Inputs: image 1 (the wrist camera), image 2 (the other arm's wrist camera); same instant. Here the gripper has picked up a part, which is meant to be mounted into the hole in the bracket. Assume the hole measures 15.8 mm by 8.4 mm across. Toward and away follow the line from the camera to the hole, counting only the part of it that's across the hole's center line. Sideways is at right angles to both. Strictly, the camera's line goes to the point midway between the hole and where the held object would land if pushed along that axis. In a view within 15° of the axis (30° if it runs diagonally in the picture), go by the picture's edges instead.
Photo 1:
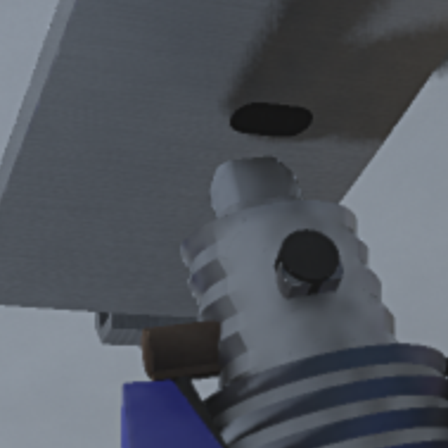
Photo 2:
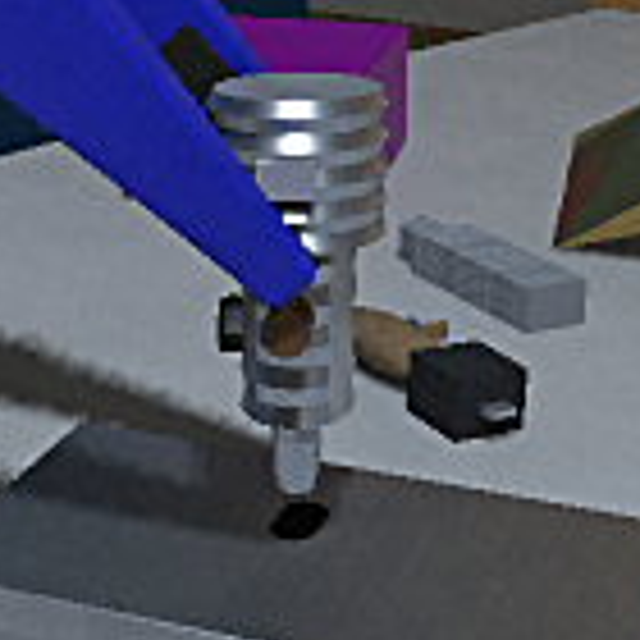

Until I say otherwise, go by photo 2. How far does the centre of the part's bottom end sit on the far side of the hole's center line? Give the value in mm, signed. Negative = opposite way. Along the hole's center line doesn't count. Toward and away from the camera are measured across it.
-7
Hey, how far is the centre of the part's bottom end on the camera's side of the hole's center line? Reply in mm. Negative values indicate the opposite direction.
7
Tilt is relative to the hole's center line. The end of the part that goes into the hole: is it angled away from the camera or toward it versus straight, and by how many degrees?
Toward the camera, 3.9°
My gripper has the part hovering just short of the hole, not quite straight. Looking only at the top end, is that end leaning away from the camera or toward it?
Away from the camera.
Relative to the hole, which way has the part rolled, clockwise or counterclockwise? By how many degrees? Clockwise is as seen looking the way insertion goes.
12.2° counterclockwise
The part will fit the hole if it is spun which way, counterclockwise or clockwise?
clockwise
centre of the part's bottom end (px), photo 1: [247, 169]
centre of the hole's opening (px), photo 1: [271, 120]
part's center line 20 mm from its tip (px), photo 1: [279, 267]
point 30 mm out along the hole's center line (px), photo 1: [309, 264]
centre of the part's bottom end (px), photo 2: [296, 480]
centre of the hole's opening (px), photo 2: [299, 520]
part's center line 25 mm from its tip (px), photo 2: [298, 336]
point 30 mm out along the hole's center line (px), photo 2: [306, 358]
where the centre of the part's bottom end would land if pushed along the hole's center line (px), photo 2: [294, 537]
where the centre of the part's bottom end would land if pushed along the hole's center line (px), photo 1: [235, 120]
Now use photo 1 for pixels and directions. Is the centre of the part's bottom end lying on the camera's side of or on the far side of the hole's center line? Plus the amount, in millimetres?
3 mm to the camera's side
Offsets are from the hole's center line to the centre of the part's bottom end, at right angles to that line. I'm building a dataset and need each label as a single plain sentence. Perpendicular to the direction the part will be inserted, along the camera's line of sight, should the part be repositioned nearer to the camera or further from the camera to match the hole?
It should be repositioned further from the camera.
